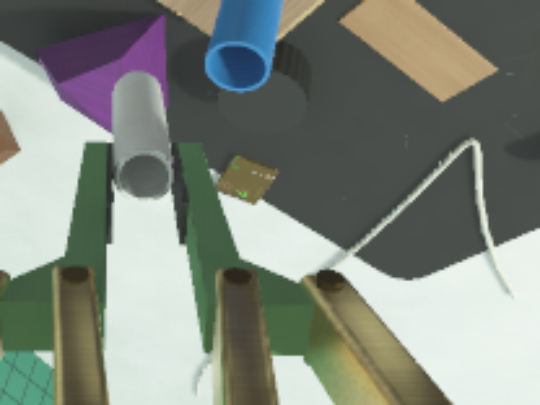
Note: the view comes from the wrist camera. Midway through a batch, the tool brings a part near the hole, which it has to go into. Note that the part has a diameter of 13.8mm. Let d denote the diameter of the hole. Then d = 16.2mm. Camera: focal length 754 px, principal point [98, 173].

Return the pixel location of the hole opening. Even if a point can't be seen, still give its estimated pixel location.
[237, 67]
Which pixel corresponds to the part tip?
[137, 94]
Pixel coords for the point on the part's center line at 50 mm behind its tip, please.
[143, 172]
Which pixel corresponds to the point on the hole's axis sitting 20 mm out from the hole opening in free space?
[225, 116]
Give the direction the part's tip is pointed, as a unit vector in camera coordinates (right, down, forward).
[0.02, -0.45, 0.89]
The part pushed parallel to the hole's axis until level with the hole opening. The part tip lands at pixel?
[147, 63]
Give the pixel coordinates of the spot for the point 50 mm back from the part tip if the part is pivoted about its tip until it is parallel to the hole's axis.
[90, 234]
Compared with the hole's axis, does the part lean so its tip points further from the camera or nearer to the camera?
further
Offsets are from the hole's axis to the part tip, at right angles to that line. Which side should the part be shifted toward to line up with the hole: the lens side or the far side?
the lens side
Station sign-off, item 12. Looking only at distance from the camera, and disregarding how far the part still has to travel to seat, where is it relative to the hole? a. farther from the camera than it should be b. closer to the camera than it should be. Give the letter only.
a
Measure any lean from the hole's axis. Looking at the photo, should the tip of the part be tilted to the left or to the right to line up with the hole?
To the right.
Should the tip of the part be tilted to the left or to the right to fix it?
The tip should be tilted to the right.
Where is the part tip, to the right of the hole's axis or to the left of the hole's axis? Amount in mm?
left, 25.2 mm
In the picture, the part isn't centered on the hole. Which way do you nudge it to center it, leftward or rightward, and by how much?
Rightward, 25.2 mm
